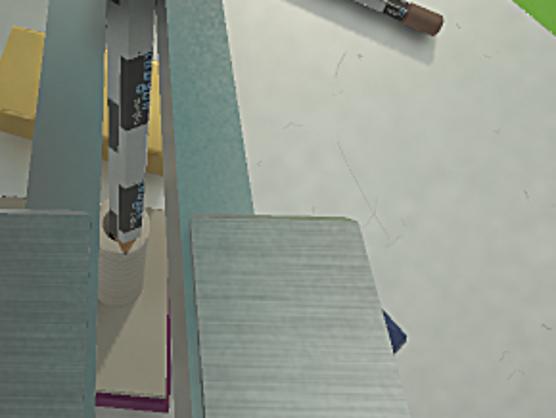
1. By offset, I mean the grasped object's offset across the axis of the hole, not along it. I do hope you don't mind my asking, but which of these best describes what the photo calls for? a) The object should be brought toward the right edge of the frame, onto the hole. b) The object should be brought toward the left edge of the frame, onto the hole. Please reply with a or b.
b
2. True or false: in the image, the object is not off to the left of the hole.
True
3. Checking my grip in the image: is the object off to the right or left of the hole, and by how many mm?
Right, 2 mm
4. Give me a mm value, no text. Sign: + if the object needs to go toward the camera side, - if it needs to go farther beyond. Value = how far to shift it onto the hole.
-11
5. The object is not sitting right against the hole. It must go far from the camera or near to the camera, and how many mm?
Far from the camera, by 11 mm.
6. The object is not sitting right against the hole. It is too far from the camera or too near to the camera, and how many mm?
Too near to the camera, by 11 mm.
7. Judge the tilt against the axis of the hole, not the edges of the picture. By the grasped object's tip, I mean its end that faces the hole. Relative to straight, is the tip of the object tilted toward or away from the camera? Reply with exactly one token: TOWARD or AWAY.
AWAY
